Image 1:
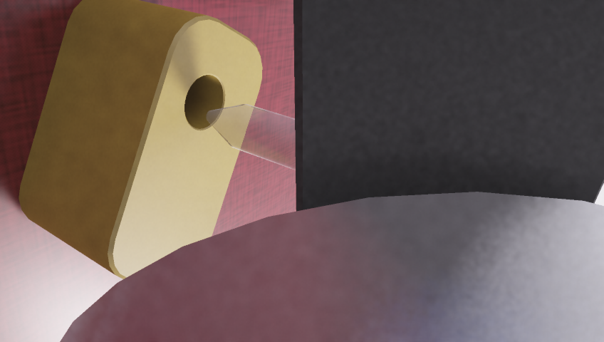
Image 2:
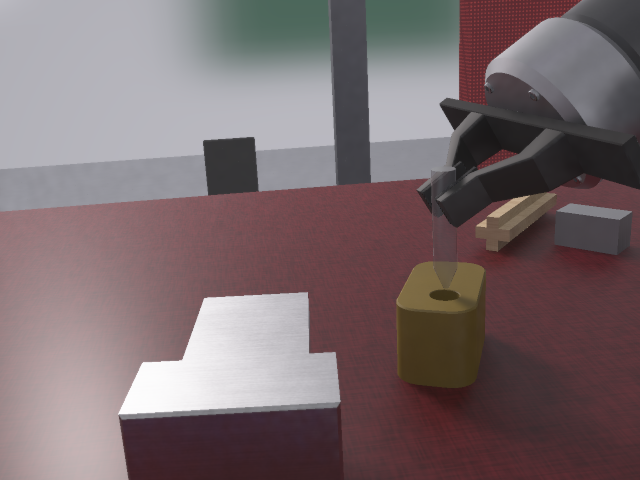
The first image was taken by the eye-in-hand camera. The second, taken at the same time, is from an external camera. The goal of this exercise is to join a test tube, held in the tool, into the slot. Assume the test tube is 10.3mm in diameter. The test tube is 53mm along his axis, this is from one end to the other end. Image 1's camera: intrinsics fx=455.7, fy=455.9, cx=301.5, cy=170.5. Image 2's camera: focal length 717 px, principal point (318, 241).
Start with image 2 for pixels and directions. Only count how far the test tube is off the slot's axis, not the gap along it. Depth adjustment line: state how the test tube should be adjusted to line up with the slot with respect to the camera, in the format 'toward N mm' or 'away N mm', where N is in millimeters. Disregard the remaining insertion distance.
toward 2.6 mm
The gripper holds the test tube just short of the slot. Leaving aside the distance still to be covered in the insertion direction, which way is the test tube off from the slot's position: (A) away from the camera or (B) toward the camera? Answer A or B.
A
